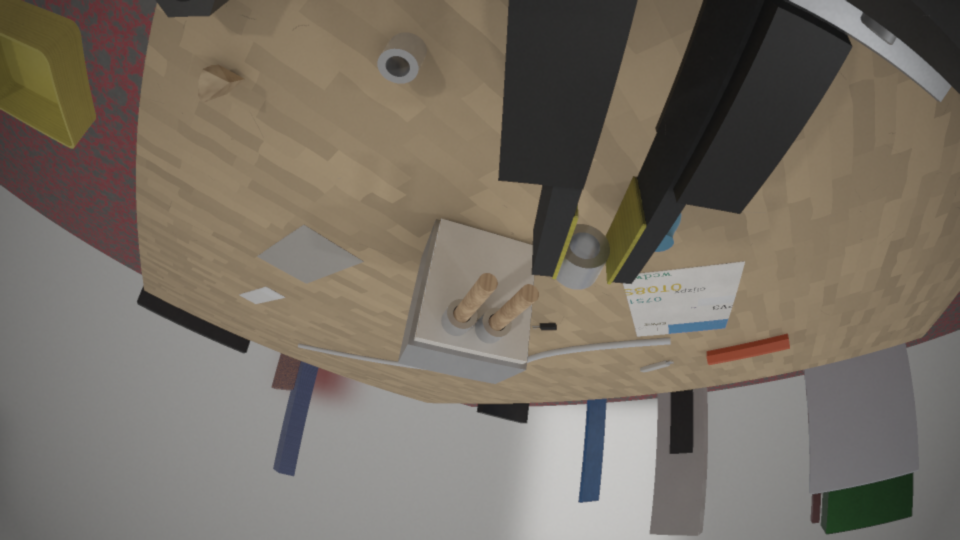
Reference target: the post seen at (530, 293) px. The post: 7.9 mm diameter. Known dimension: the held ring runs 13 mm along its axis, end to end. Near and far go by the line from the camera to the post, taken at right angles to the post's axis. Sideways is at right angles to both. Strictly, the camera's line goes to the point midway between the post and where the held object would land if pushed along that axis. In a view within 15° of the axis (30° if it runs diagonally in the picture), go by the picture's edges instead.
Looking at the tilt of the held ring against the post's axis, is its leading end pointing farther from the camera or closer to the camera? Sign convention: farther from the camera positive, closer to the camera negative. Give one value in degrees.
10
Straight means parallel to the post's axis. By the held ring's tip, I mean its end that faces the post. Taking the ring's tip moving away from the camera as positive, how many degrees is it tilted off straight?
10°
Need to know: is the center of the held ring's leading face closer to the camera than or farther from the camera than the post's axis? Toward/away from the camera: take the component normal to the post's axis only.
closer
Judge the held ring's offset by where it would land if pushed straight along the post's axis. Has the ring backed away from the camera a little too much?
No
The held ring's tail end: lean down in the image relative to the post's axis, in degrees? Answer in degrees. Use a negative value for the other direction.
-14
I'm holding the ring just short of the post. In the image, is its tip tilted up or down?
Down
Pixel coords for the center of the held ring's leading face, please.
(574,268)
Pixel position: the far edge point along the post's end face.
(536,287)
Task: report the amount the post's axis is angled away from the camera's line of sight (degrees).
33
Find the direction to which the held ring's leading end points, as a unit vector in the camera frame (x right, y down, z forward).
[0.00, 0.49, 0.87]
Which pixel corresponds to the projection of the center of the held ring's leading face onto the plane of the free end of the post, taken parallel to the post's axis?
(527,308)
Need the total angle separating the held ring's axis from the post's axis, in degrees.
17
